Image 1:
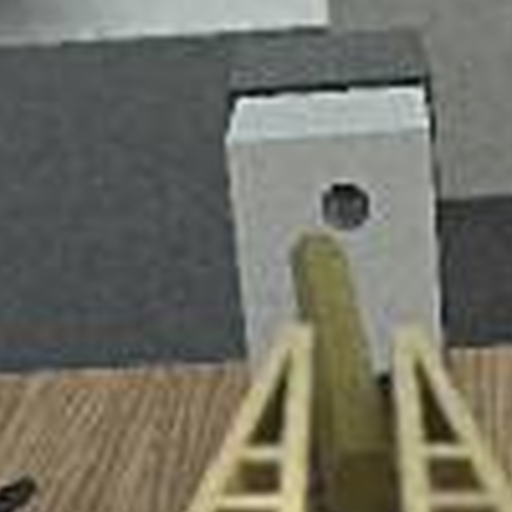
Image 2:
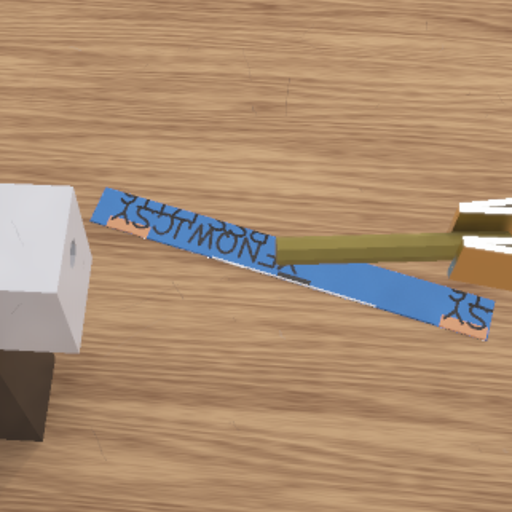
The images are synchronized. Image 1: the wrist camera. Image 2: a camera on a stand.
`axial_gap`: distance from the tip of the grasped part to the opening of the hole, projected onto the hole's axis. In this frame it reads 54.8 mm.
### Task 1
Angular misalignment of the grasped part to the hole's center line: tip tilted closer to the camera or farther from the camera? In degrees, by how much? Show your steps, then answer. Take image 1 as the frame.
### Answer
Tip at (317, 260)
50 mm back along its center line: (351, 439)
If it were straight, that would be at (308, 445)
The difference has a component of 6.0 px closer to the camera
At about 9.66 px/mm, that's 6.0 / 9.66 = 0.6 mm
Its tail end leans asin(0.6 / 50) = 1° that way, so its tip points farther from the camera
Answer: 1° farther
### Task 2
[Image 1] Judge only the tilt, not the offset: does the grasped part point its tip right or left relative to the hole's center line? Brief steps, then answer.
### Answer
Tip at (317, 260)
50 mm back along its center line: (351, 439)
If it were straight, that would be at (308, 445)
The difference has a component of 43.4 px right
At about 10.79 px/mm, that's 43.4 / 10.79 = 4.0 mm
Its tail end leans asin(4.0 / 50) = 5° that way, so its tip points left
Answer: Left
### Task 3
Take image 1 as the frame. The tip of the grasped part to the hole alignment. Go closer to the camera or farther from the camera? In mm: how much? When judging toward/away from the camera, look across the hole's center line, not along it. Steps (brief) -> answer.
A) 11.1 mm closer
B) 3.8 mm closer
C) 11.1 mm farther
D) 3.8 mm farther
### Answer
Image 1: tip at (317, 260), hole at (344, 207)
Image 2: tip at (276, 251), hole at (72, 254)
Let g be the gap along the axis, d the offset away from image 1's camera, and s the offset to the right in image 1
s ≈ -3.6 mm
In image 1 it looks 6.4 mm out along the axis: 0.31 g + 0.95 d + 0.02 s = 6.4
In image 2 it looks 51.7 mm out along the axis: 0.98 g + 0.16 d + 0.1 s = 51.7
Solving: g = 54.9 mm, d = -11.1 mm
Answer: C
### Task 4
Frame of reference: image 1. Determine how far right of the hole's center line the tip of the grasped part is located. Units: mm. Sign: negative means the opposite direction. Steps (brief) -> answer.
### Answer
Tip at (317, 260), hole at (344, 207)
Gap along the axis ≈ 54.8 mm
Pushed straight in, it lands at (323, 138)
Its miss has a component of 23.1 px left
Scale that way ≈ 6.38 px/mm
Offset = 23.1 / 6.38 = 3.6 mm
Answer: -3.6
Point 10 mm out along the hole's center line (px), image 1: (344, 227)
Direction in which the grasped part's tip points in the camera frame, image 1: [-0.09, -0.37, 0.92]
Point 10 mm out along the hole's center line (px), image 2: (109, 255)
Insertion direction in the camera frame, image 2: [-1.00, -0.05, 0.05]
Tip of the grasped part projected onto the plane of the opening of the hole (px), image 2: (65, 241)
